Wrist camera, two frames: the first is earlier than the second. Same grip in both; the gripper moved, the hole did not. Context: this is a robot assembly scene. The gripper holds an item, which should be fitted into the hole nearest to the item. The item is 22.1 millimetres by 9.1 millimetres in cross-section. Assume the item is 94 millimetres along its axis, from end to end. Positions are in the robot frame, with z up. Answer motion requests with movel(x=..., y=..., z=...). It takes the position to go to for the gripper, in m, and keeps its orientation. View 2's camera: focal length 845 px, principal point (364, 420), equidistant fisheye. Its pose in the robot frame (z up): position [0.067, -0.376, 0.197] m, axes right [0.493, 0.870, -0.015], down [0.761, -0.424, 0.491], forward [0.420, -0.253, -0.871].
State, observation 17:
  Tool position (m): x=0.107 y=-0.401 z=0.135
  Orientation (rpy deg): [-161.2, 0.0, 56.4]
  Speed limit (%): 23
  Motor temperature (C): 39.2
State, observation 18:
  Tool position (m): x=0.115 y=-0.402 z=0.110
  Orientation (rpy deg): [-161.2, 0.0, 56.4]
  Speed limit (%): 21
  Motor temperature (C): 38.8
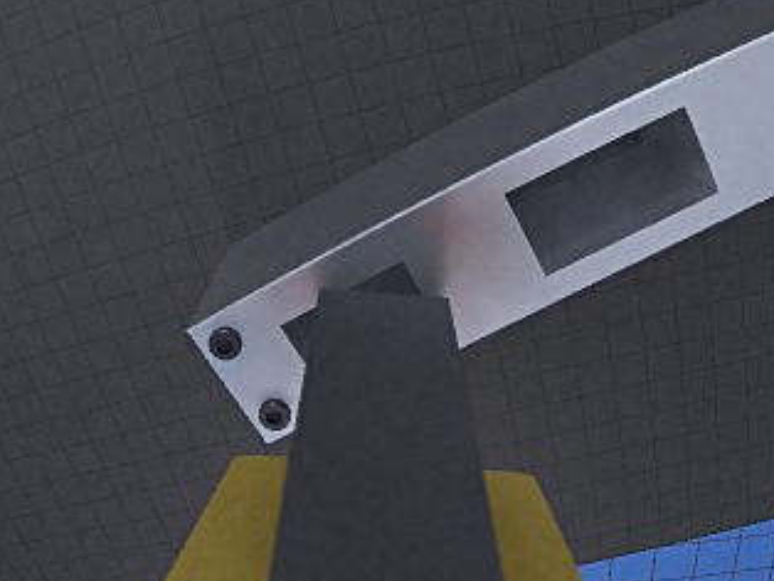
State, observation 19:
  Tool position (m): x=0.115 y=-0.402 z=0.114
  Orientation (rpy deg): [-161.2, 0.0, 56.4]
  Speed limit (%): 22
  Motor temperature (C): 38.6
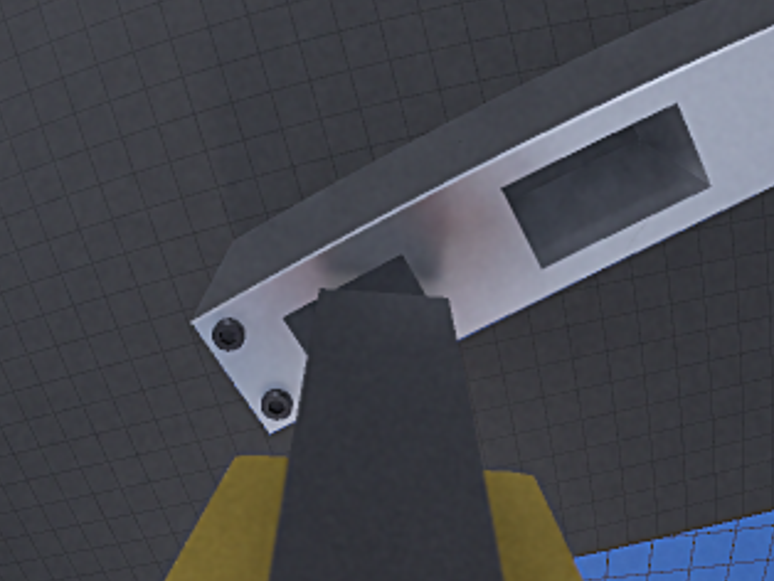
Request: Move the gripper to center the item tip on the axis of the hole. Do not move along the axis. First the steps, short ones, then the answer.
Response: Now at x=0.115 y=-0.402 z=0.114
Move by x=0.000 y=-0.005 z=0.000
x: 0.115 + 0.000 = 0.115
y: -0.402 - 0.005 = -0.407
z: 0.114 + 0.000 = 0.114
So: movel(x=0.115, y=-0.407, z=0.114)
